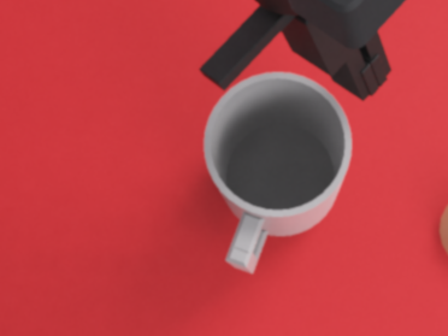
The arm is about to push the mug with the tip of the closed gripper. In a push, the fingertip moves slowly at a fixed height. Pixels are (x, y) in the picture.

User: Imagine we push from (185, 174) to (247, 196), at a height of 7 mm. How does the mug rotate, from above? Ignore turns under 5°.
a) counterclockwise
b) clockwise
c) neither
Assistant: a
